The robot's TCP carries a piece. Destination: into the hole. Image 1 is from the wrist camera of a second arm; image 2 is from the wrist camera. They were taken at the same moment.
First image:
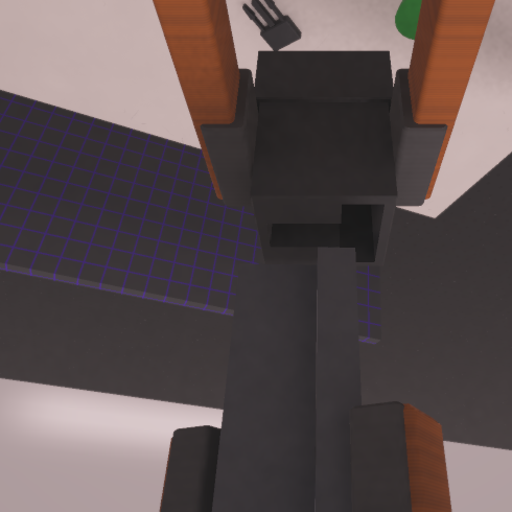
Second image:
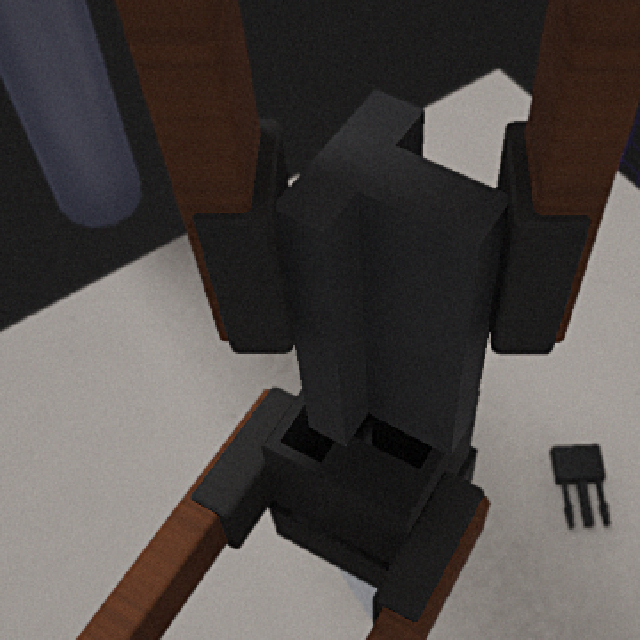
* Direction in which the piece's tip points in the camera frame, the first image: [0.00, -0.82, 0.58]
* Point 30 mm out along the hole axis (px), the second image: [370, 332]
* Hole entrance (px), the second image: [373, 417]

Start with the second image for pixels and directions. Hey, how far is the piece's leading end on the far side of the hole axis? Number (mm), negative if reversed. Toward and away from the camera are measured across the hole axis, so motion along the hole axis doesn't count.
-2.7

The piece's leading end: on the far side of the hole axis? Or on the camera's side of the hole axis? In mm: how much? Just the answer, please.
Camera's side, 2.7 mm
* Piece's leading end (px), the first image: [296, 274]
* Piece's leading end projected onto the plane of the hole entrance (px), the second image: [402, 429]
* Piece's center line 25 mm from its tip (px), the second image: [404, 330]
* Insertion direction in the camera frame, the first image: [0.00, -0.82, 0.58]
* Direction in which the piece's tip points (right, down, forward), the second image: [-0.02, 0.54, 0.84]

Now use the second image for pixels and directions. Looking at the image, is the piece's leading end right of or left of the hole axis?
Right

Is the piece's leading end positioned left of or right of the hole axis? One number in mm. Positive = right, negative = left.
+5.6

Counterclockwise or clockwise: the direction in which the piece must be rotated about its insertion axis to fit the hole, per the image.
counterclockwise

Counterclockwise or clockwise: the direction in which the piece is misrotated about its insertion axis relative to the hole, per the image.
clockwise
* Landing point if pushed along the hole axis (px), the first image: [297, 236]
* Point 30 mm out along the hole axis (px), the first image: [323, 362]

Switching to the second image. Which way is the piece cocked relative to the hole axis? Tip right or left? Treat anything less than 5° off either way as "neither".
neither
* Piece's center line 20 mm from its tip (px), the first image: [293, 362]
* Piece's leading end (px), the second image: [403, 405]

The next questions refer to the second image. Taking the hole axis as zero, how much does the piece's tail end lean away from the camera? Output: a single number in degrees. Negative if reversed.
0
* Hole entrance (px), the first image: [323, 235]
